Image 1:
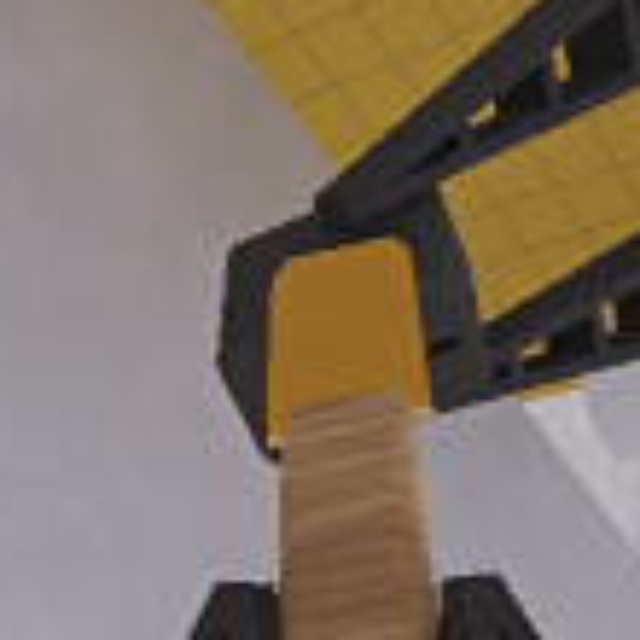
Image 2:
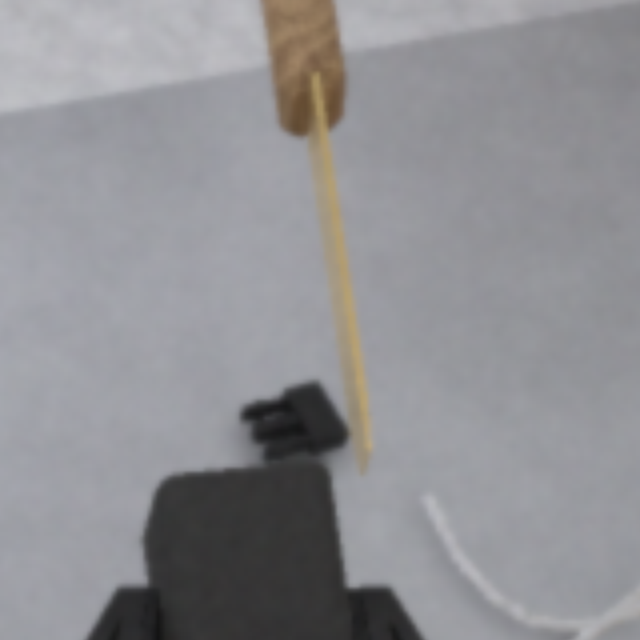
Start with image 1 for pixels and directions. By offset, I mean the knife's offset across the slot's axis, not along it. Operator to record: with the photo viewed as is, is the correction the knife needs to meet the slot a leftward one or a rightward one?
Rightward
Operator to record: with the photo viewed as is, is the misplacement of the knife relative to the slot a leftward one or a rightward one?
Leftward
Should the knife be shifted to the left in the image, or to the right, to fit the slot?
It should be shifted to the right.
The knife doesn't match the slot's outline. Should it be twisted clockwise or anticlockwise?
anticlockwise
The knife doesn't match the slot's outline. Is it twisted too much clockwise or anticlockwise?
clockwise
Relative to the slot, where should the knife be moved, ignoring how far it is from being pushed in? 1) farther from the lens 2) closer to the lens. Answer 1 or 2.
1
